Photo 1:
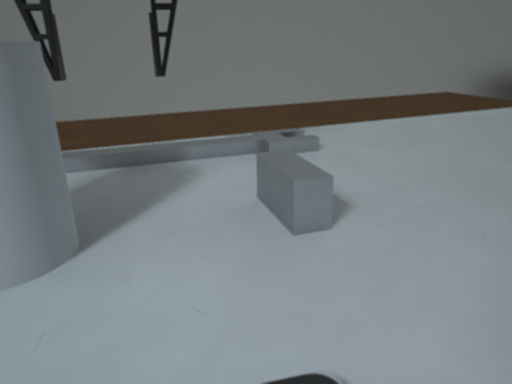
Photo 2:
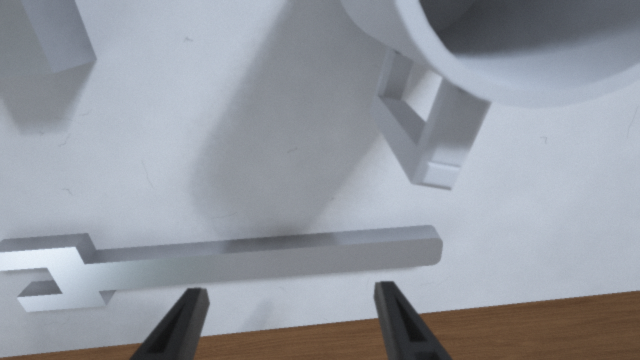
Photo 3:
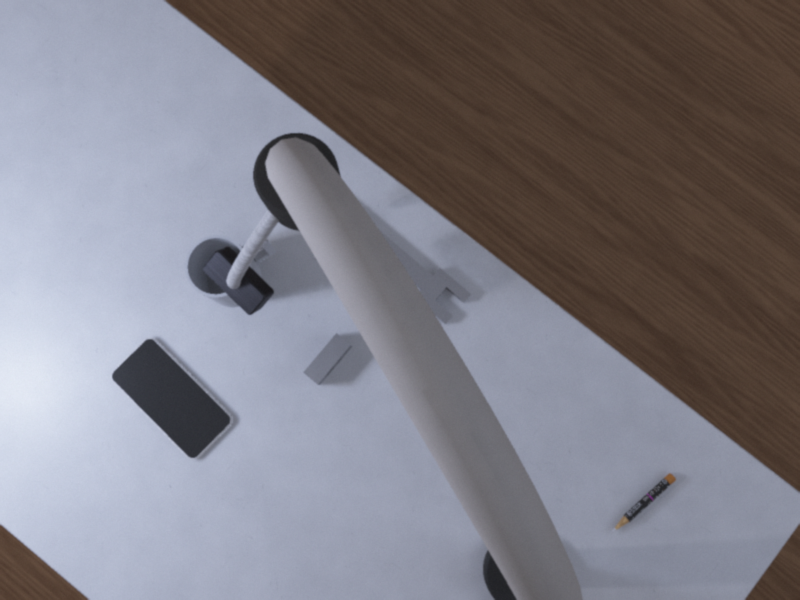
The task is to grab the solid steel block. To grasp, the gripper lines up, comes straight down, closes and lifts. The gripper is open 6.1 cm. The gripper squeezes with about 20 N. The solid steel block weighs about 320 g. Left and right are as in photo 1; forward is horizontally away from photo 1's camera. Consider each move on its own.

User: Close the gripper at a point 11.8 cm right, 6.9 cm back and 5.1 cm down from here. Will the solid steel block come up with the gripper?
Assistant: Yes

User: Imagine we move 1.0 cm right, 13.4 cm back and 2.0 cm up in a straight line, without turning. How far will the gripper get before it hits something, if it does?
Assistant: About 4.6 cm

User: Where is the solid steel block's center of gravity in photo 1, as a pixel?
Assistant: (290, 188)

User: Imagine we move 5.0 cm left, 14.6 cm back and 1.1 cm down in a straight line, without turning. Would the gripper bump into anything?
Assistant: Yes.

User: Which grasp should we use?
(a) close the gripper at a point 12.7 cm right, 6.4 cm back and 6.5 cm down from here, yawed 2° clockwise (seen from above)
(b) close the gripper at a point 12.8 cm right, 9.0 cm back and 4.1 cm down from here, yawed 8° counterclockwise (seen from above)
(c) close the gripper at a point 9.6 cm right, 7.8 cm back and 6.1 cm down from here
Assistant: (a)

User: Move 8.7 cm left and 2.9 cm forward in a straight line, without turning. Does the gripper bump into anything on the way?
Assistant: No
